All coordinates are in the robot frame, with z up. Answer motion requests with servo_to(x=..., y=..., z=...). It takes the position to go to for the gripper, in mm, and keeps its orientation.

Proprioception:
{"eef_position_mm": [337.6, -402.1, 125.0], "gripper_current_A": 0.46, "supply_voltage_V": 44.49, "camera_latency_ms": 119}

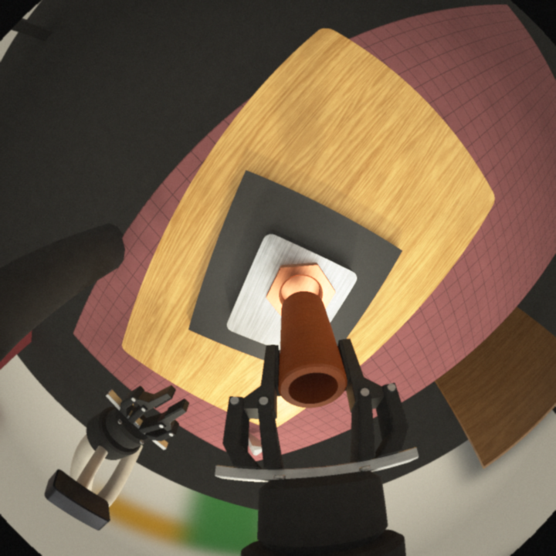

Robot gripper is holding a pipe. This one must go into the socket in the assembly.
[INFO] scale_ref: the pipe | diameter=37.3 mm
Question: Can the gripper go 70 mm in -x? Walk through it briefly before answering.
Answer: Now at [337.6, -402.1, 125.0]
Move by [-70.0, 0.0, 0.0]
x: 337.6 - 70.0 = 267.6
y: -402.1 + 0.0 = -402.1
z: 125.0 + 0.0 = 125.0
Final answer: servo_to(x=267.6, y=-402.1, z=125.0)

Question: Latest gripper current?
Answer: 0.46 A

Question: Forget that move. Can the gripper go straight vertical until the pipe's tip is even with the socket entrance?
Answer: servo_to(x=337.6, y=-402.1, z=95.8)
